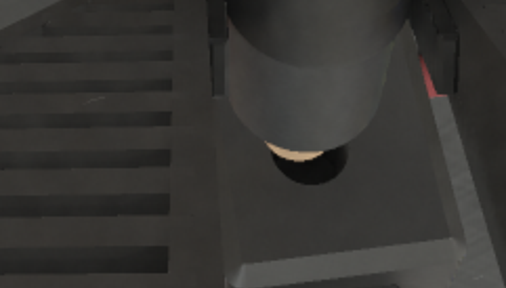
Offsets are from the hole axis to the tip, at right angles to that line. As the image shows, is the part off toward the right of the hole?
No
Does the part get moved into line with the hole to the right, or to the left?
right
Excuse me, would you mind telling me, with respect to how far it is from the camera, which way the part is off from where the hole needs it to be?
Too near the camera
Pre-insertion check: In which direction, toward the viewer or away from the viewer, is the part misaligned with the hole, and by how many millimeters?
Toward the viewer, 2.4 mm
